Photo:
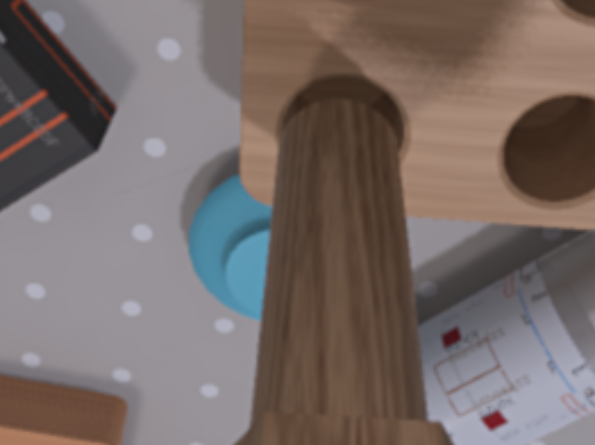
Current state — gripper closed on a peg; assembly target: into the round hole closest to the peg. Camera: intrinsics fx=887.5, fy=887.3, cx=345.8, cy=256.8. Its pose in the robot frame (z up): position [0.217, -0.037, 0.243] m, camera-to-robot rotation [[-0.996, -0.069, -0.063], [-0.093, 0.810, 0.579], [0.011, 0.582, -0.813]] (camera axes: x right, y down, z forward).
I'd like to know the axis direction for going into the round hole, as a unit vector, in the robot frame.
[0.00, 0.00, -1.00]
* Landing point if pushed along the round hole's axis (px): [337, 119]
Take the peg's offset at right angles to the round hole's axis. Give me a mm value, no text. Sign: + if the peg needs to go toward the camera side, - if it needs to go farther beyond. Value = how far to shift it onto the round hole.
-5
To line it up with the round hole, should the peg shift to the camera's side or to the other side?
the other side
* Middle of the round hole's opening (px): [343, 136]
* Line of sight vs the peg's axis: 30°
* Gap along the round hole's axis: 0.019 m
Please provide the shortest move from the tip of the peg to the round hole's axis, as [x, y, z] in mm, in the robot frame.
[-1.9, 5.1, 0.0]
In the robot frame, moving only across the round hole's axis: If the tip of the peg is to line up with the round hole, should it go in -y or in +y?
+y
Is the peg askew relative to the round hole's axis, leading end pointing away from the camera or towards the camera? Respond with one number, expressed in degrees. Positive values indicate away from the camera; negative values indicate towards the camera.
-1
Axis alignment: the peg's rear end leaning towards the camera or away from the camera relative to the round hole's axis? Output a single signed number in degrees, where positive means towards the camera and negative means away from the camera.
-1
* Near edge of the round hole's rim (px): [342, 79]
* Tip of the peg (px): [338, 153]
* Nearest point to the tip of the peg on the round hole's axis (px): [343, 171]
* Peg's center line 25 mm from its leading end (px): [338, 207]
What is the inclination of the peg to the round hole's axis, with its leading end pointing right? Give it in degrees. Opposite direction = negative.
0
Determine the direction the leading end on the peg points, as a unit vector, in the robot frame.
[0.00, -0.03, -1.00]
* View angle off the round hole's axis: 28°
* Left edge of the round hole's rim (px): [281, 137]
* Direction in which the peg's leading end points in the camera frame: [-0.01, -0.60, 0.80]
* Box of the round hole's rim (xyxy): [281, 79, 404, 189]
